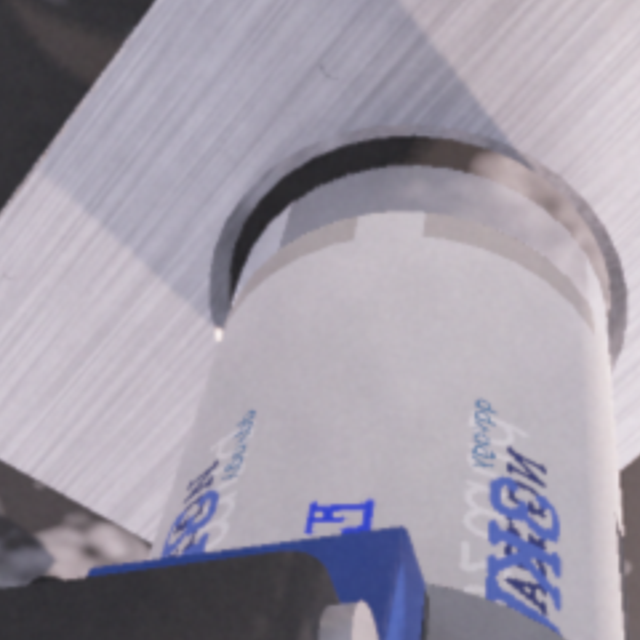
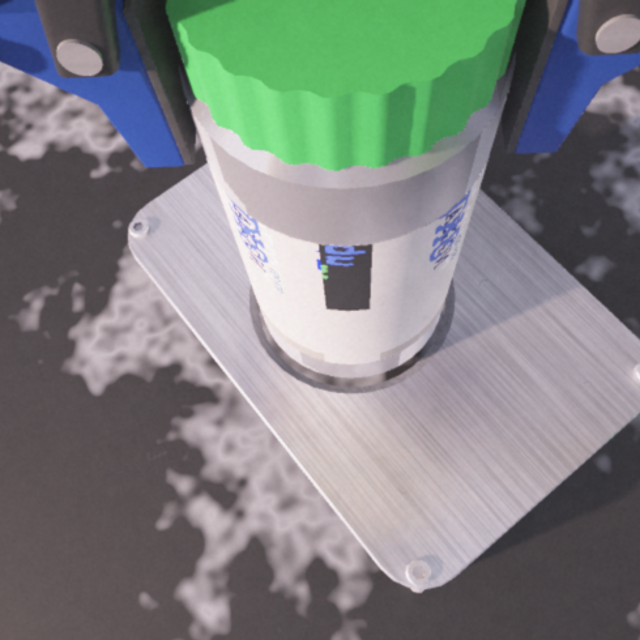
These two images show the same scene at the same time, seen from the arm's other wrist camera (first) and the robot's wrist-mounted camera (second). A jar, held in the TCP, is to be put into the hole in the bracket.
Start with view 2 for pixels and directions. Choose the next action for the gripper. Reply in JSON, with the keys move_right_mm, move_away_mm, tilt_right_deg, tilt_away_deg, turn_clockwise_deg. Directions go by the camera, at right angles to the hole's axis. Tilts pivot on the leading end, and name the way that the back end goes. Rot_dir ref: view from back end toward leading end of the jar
{"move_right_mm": 0.0, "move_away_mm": 0.6, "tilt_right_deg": 0, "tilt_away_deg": 0, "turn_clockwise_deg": 0}
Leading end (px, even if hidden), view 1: [423, 320]
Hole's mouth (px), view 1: [419, 314]
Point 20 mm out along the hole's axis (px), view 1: [406, 419]
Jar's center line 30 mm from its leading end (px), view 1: [403, 489]
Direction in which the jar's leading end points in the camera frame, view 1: [0.00, -0.60, 0.80]
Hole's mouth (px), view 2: [351, 294]
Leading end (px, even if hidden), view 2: [351, 294]
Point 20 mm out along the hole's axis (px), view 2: [350, 255]
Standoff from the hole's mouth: 0.15 cm
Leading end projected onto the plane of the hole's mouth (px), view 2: [351, 297]
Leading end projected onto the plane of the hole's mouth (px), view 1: [424, 313]
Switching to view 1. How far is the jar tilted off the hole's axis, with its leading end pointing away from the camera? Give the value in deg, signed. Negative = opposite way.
0
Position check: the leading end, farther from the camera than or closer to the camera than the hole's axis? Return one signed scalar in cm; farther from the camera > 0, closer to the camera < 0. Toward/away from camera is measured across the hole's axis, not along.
-0.02
